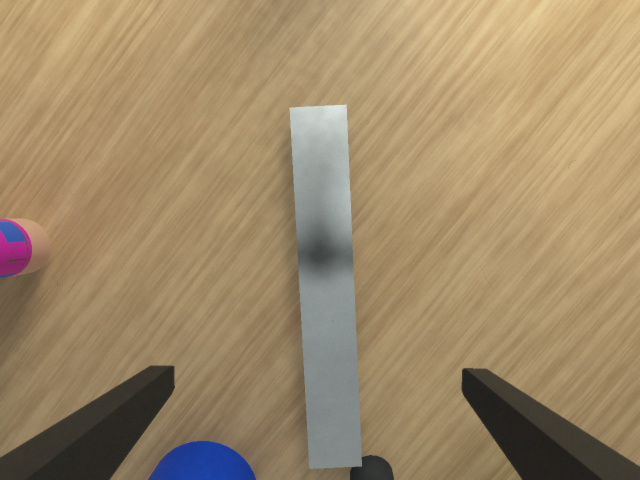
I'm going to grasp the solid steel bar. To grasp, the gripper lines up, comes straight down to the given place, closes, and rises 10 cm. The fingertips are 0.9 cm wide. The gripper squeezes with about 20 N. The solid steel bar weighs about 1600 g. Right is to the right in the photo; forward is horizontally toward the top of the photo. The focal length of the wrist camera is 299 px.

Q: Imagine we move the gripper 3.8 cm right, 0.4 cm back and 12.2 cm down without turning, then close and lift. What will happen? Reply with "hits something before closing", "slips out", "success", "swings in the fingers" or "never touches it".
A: hits something before closing
